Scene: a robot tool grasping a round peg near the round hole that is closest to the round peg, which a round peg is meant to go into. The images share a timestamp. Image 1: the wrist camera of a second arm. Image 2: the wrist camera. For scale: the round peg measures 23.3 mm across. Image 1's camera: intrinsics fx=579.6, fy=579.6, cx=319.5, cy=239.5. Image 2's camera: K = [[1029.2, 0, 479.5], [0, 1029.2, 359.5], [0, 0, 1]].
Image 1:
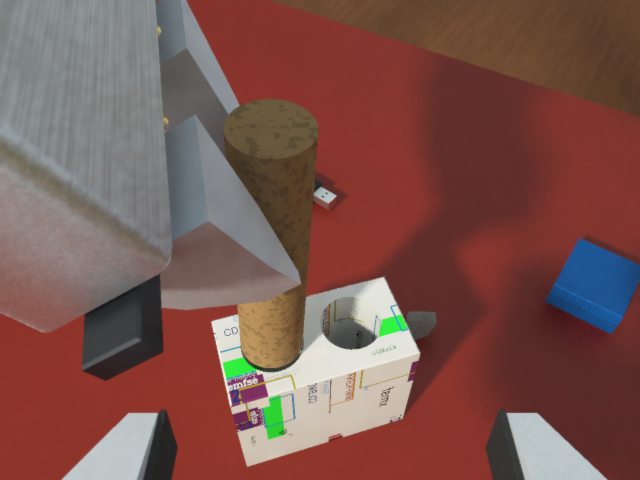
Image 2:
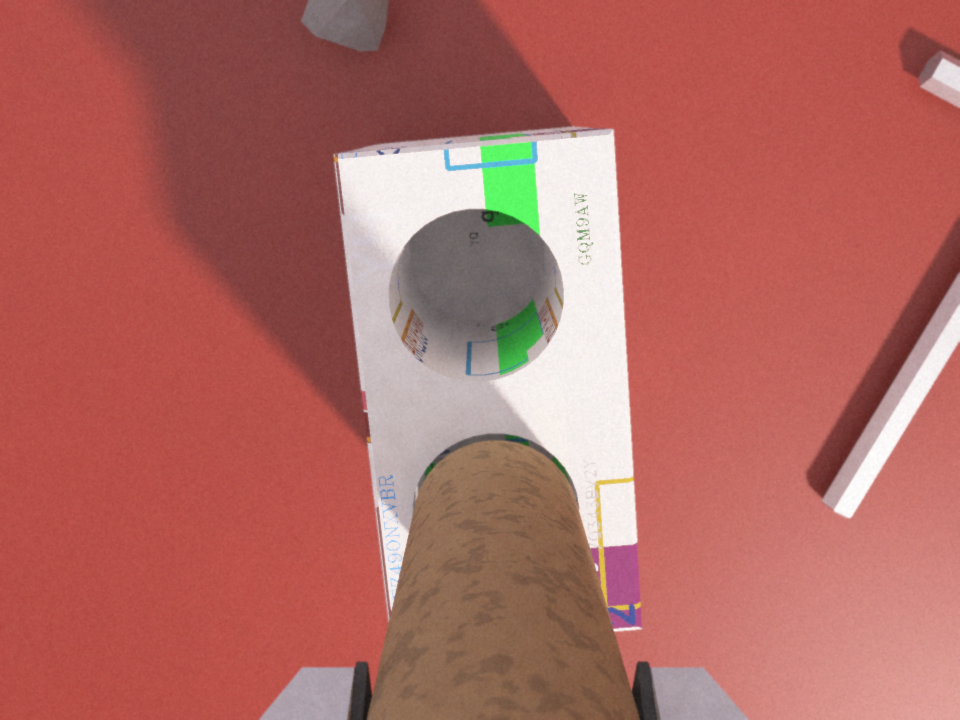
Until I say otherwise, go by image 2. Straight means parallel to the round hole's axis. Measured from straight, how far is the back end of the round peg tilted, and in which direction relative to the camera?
4°, toward the camera
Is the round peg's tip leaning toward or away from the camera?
It's leaning away from the camera.
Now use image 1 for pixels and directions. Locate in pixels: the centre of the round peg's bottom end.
(271, 340)
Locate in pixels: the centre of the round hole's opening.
(272, 343)
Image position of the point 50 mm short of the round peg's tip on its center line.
(271, 255)
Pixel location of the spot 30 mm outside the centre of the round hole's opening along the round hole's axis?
(266, 298)
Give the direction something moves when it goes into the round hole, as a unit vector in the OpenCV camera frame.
[0.00, 0.64, 0.77]
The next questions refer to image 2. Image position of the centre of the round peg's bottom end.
(496, 520)
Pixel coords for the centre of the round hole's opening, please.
(495, 513)
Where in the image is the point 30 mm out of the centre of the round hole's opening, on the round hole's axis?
(499, 610)
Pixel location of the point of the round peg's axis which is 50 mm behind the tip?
(501, 692)
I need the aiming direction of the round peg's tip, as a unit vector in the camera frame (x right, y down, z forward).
[0.01, -0.16, 0.99]
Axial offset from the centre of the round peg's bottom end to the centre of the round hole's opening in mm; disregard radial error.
2.5 mm
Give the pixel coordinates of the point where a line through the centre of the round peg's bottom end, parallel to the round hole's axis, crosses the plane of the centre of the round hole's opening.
(495, 514)
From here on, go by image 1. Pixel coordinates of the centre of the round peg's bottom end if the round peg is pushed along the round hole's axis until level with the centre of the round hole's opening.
(272, 343)
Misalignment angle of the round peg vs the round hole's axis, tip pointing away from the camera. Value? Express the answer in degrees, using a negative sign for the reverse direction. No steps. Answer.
-1
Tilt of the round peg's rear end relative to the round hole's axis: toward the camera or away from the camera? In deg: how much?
Away, 1 degree
